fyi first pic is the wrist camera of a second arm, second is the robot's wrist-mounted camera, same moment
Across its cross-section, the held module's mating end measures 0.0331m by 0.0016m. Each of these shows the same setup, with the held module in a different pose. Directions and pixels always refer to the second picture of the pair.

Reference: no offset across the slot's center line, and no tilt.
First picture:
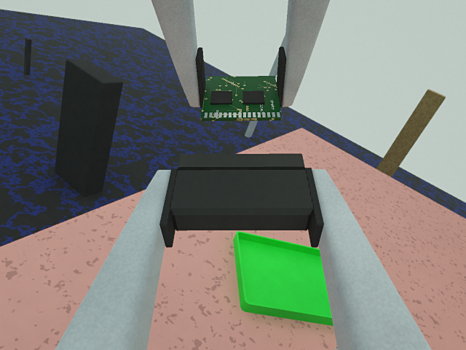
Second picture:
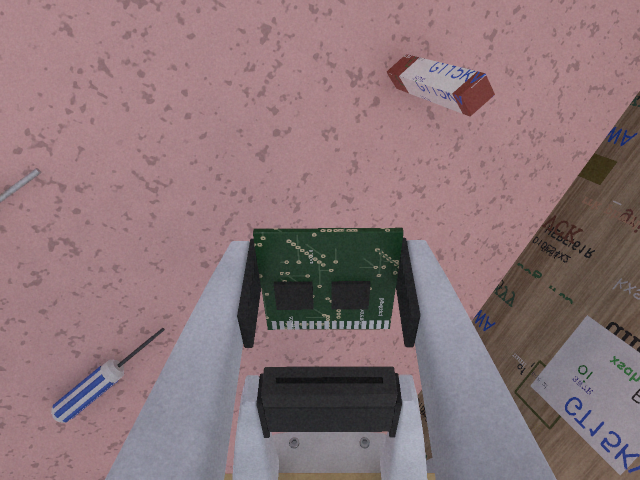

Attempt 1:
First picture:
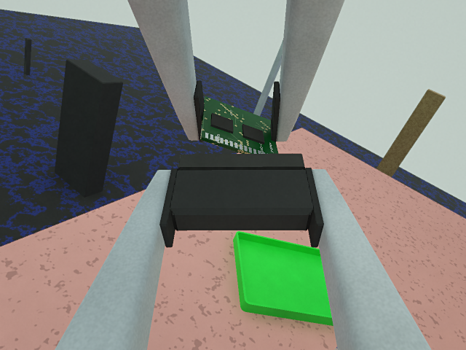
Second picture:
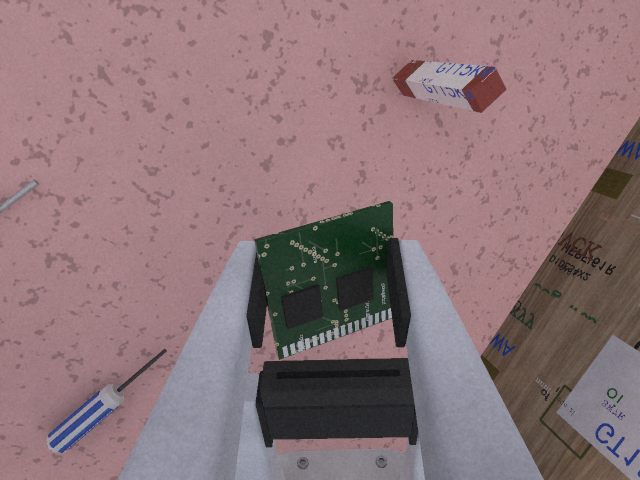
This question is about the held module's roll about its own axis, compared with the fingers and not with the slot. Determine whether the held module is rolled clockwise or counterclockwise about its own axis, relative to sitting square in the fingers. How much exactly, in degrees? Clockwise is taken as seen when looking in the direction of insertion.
counterclockwise, 23 deg
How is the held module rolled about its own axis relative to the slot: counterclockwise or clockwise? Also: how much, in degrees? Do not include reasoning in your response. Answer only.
counterclockwise, 24 deg
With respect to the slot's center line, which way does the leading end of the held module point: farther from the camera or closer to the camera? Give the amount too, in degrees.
closer, 6 deg

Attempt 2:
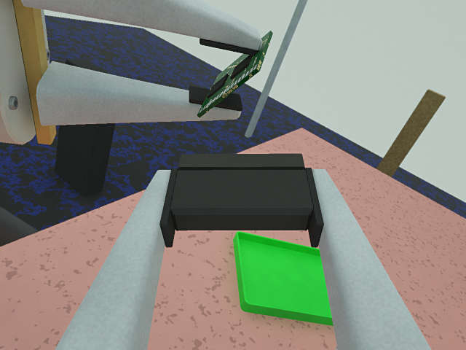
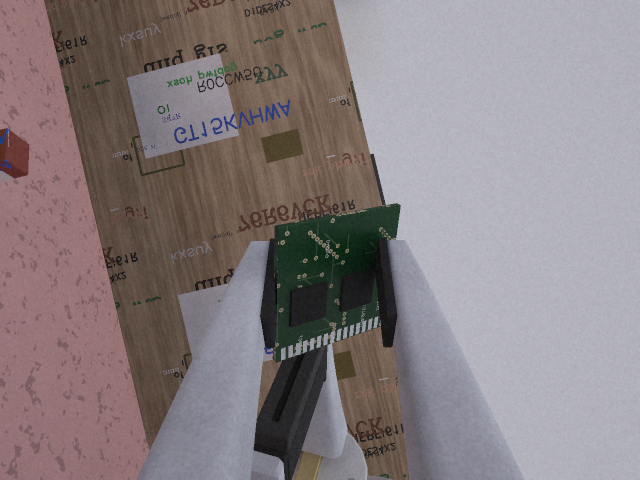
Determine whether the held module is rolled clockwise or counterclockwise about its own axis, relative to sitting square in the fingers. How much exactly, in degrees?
counterclockwise, 32 deg
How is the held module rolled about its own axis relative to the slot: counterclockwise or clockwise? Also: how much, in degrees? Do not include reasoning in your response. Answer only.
clockwise, 43 deg
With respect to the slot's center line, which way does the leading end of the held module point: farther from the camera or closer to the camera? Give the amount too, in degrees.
closer, 11 deg
